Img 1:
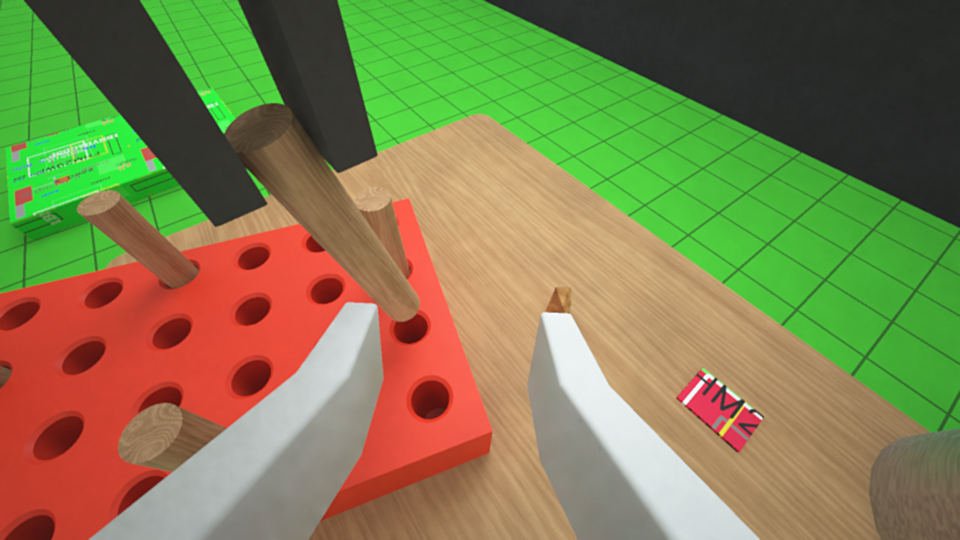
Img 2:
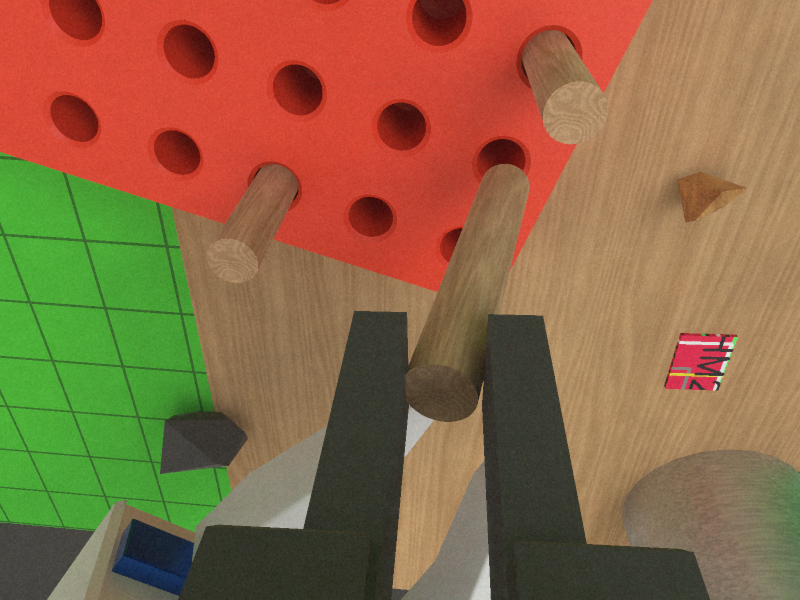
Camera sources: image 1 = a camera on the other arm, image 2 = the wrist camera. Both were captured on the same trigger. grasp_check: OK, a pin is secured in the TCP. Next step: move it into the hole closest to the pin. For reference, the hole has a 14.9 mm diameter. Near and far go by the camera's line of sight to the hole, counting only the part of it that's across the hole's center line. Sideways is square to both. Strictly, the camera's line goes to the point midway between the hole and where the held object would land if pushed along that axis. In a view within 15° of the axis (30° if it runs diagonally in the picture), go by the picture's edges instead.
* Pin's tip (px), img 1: (403, 305)
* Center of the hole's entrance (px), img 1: (410, 326)
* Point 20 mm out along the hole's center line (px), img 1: (402, 302)
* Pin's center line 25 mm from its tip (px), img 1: (379, 276)
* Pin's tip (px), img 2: (505, 186)
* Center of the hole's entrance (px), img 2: (501, 164)
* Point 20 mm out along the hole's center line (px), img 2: (505, 192)
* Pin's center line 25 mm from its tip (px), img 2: (491, 228)
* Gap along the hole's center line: 17.1 mm
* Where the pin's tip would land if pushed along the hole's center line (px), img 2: (501, 162)
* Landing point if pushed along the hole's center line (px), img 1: (409, 325)
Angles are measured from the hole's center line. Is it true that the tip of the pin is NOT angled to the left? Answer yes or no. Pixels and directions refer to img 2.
yes
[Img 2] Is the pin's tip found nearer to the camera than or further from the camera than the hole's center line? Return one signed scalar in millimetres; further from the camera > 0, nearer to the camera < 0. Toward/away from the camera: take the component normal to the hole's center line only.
-0.4
